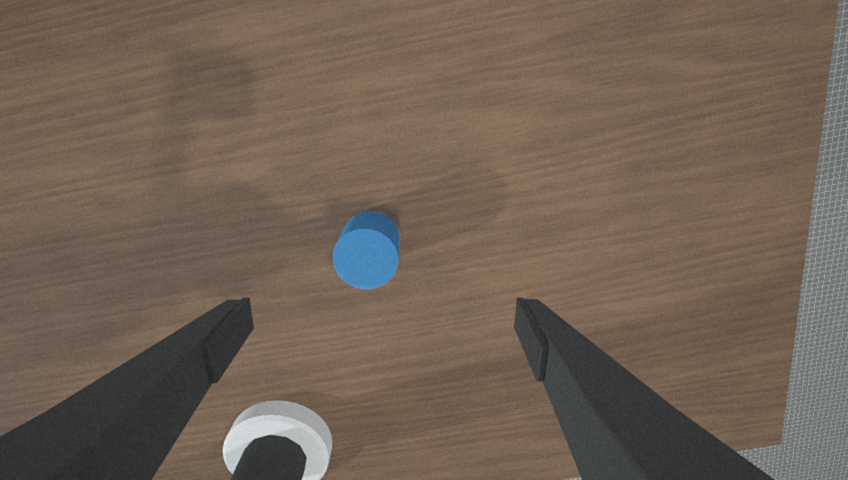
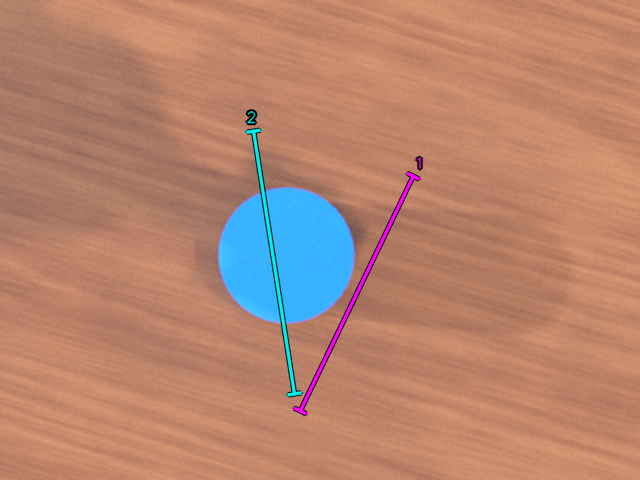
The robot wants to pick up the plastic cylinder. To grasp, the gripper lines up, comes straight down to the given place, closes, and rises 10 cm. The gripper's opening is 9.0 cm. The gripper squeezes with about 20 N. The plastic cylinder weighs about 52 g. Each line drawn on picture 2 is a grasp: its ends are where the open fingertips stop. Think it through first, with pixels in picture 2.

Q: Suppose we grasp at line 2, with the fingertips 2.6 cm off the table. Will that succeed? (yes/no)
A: Open fingertips: (253, 131) and (294, 393)
Way in: clear.
The fingers overlap it by 1.5 cm from their tips.
Width at the pads: 4.2 cm
Once gripped, the pads press on it head-on.
Weight: about 52 g
Center of mass: (289, 255), 0.5 cm horizontally from the middle of where it's gripped
The pads can hold that.
Answer: yes
